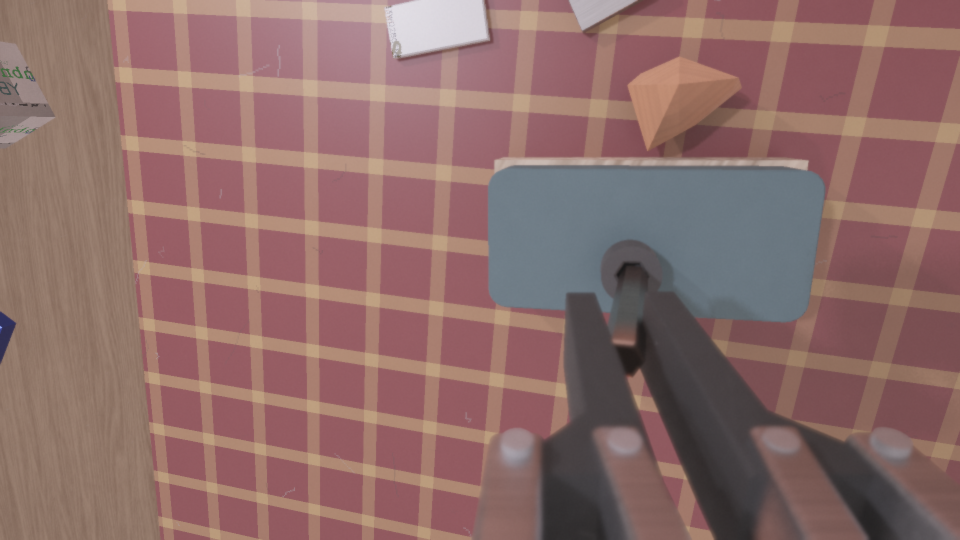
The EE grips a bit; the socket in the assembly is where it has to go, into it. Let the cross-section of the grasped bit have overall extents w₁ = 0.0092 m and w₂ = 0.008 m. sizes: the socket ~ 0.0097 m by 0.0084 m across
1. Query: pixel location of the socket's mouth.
[631, 275]
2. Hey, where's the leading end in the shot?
[633, 277]
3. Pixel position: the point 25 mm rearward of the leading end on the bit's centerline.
[630, 299]
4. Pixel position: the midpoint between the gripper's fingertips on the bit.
[617, 329]
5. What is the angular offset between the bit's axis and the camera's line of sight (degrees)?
14
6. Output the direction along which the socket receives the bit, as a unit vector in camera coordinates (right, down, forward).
[0.20, -0.25, 0.95]
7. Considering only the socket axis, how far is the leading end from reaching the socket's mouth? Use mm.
Unclear when looking along the axis: about 0 to 12 mm. A look from the side would help.
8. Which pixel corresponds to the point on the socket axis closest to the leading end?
[631, 276]
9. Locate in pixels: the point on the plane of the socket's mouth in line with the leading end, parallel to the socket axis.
[633, 277]
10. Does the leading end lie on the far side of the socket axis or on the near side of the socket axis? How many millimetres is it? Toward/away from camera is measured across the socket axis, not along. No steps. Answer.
1 mm to the far side
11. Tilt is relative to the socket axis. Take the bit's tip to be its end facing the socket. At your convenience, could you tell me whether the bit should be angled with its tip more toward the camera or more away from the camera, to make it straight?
Toward
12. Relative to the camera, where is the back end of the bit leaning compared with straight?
Toward the camera
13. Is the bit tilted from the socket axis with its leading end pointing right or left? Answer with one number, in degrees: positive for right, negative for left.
5
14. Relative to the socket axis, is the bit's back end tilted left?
yes
